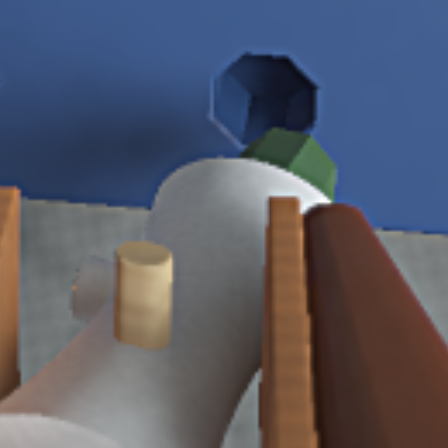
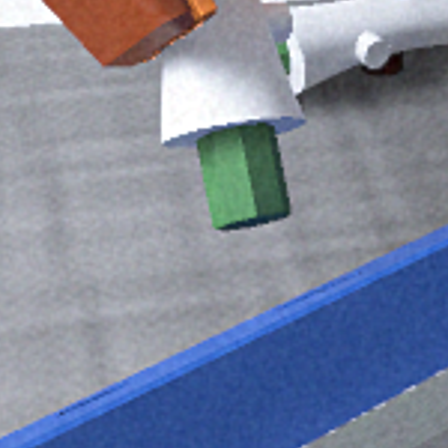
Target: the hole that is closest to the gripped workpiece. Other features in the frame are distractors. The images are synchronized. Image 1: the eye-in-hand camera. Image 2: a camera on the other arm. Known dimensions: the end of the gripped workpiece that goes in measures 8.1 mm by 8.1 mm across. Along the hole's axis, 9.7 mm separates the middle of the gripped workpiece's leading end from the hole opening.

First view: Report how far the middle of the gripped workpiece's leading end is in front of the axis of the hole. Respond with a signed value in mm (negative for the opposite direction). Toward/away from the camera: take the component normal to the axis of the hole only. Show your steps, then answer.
The first view: tip at x=291, y=172, hole at x=263, y=102
The second view: tip at x=253, y=222, hole at x=318, y=291
Let g be the gap along the axis, d the offset away from the first view's camera, and s the offset to the right in the first view
s ≈ 3.4 mm
In the first view it looks 5.2 mm out along the axis: 0.47 g + 0.88 d - 0.02 s = 5.2
In the second view it looks 9.7 mm out along the axis: 1.0 g + 0.03 d - 0.02 s = 9.7
Solving: g = 9.7 mm, d = 0.8 mm
Answer: -0.8
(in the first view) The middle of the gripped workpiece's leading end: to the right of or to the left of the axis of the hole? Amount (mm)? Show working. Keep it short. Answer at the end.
Tip at x=291, y=172, hole at x=263, y=102
Gap along the axis ≈ 9.7 mm
Pushed straight in, it lands at x=298, y=117
Its miss has a component of 37.6 px to the right
Scale that way ≈ 10.98 px/mm
Offset = 37.6 / 10.98 = 3.4 mm
Answer: right, 3.4 mm
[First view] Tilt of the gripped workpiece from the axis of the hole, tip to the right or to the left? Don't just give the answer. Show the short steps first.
Tip at x=291, y=172
30 mm back along its center line: x=154, y=376
If it were straight, that would be at x=258, y=397
The difference has a component of 106.9 px to the left
At about 14.74 px/mm, that's 106.9 / 14.74 = 7.3 mm
Its back end leans asin(7.3 / 30) = 14° that way, so its tip points to the right
Answer: right
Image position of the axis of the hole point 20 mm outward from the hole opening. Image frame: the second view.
x=244, y=124
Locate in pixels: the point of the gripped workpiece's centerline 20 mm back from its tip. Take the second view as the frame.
x=218, y=46
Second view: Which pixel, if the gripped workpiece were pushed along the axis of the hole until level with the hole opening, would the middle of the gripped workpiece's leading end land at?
x=289, y=304
